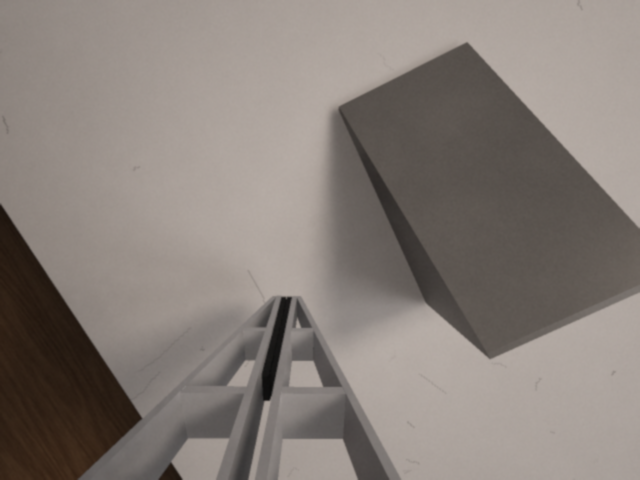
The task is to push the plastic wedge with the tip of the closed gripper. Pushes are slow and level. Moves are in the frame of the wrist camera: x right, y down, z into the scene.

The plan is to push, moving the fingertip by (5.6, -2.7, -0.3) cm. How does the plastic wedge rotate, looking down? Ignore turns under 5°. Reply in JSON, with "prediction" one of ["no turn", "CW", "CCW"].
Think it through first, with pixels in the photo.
The push goes from (287, 305) to (452, 227).
In the photo, it goes mostly right.
The center of mass is at (476, 210). Projected to the push's height, it's at (485, 210).
The push's line passes through the center of mass.
Pushing right, through the center of mass, slides it with almost no turn.
Answer: {"prediction": "no turn"}
